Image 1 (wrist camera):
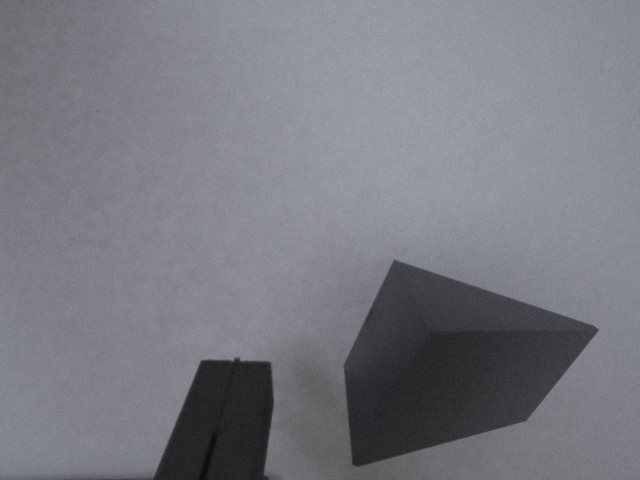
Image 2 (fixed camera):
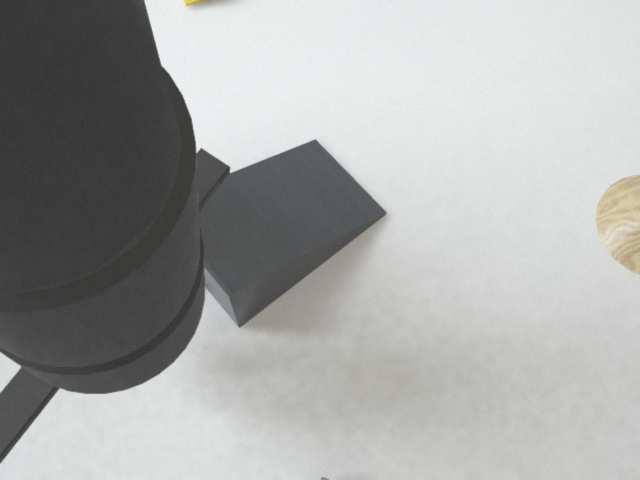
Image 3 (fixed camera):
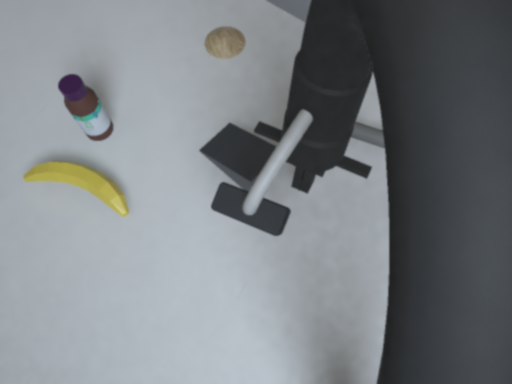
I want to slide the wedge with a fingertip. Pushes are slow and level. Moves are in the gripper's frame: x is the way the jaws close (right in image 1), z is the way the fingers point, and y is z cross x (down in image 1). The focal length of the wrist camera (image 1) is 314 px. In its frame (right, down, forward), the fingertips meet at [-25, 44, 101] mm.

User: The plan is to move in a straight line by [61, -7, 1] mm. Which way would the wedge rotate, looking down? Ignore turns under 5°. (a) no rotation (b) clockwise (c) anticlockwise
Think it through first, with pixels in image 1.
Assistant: The push goes from [240, 378] to [434, 366].
In image 1, it goes mostly right.
The center of mass is at [450, 362]. Projected to the push's height, it's at [475, 410].
The push's line passes above the center of mass.
Pushing right, above the center of mass, turns it clockwise.
Answer: b
